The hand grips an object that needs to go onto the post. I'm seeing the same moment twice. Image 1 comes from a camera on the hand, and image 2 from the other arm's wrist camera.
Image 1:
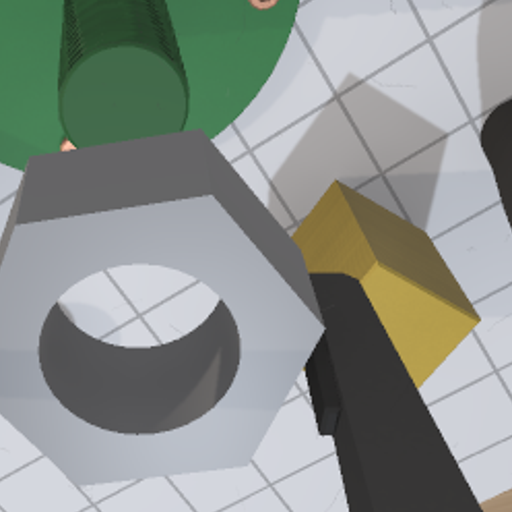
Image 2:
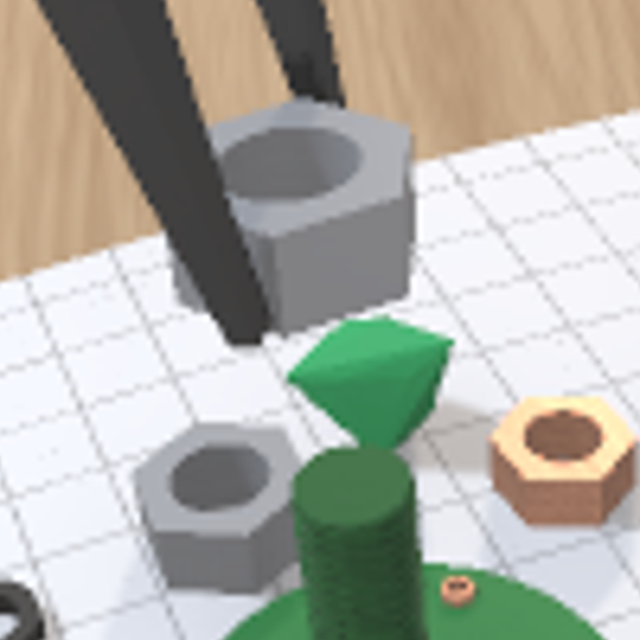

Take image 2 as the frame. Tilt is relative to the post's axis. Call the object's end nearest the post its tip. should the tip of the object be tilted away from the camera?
yes

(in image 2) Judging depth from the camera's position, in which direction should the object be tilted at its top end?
Toward the camera's position

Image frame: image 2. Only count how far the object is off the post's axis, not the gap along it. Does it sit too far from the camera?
Yes.

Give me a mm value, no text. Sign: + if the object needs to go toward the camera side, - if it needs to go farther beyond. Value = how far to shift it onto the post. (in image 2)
1

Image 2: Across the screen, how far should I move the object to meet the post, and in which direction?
4 mm to the right
